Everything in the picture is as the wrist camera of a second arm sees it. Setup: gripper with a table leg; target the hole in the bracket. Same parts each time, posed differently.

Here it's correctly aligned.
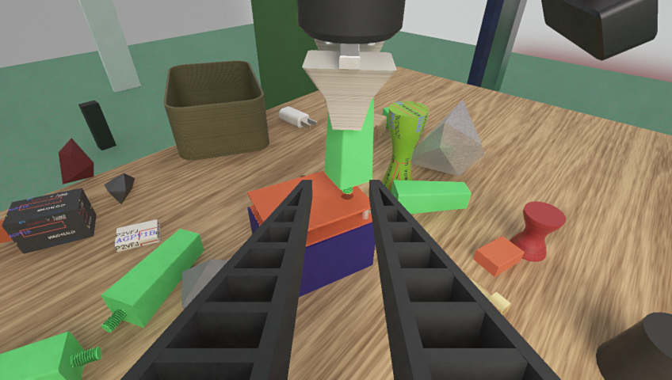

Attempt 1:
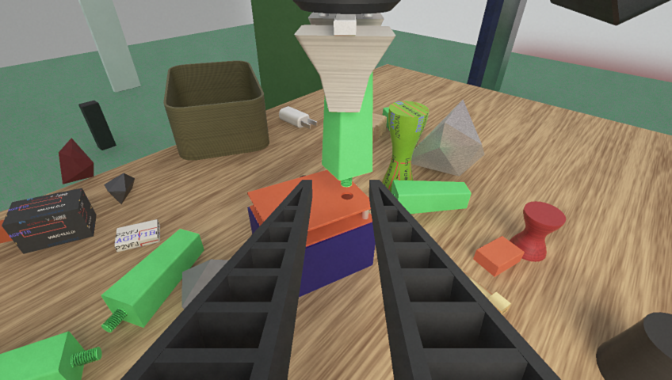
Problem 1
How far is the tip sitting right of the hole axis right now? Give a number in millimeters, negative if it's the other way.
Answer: -1
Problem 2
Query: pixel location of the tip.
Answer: (346, 184)
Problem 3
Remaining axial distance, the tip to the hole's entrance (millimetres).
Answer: 17 mm

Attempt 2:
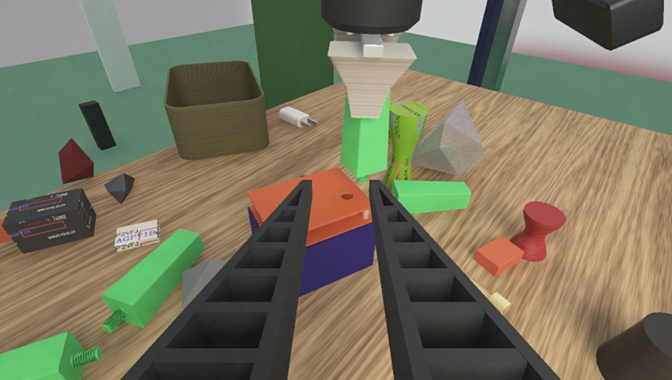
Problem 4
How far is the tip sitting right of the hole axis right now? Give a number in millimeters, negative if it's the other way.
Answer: 11
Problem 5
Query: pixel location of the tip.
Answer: (362, 180)
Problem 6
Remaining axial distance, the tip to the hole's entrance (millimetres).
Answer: 7 mm

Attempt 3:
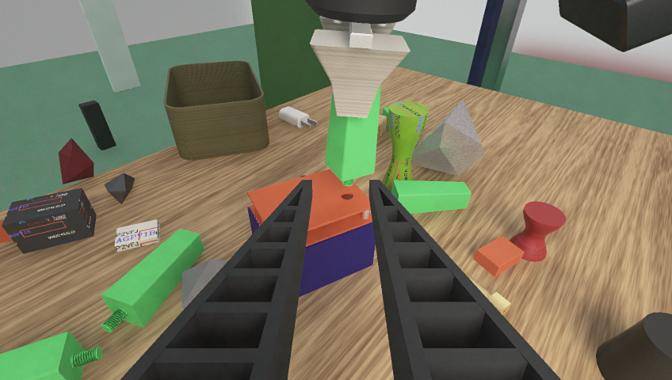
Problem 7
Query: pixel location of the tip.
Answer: (347, 183)
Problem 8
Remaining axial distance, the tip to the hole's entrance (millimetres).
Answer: 15 mm

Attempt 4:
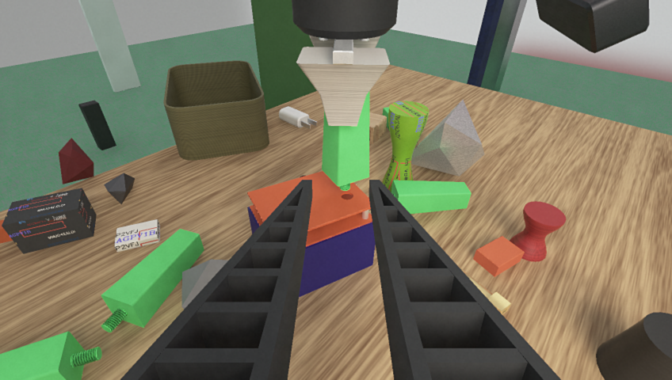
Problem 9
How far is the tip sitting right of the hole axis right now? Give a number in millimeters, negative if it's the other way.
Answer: -2
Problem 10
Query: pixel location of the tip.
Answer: (344, 187)
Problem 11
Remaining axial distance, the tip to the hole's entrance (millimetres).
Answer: 6 mm

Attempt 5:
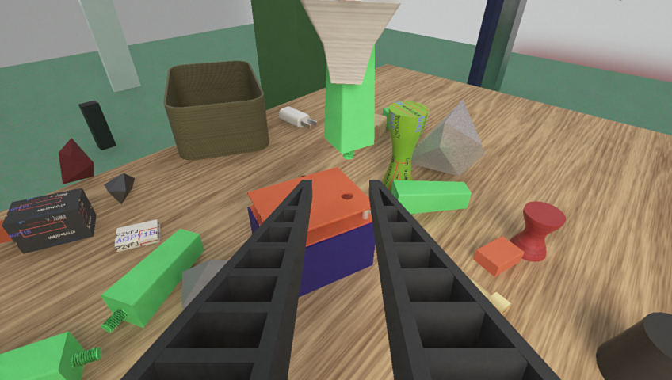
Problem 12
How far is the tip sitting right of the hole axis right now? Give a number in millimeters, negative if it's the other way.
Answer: 0
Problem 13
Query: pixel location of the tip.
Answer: (348, 156)
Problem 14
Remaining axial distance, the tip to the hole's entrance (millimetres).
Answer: 30 mm

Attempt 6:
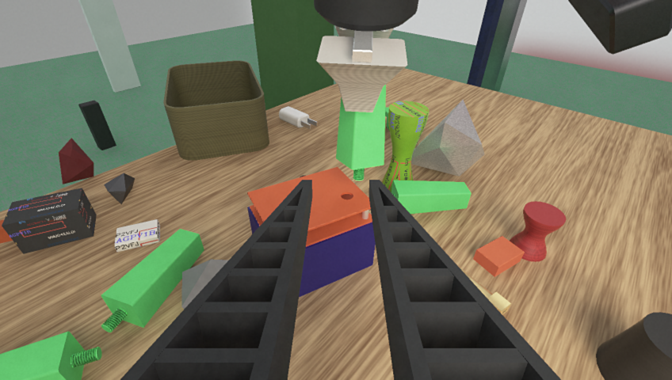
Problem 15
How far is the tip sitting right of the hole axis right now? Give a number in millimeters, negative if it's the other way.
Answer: 8
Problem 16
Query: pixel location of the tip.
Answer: (358, 178)
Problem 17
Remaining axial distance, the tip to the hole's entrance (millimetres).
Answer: 14 mm
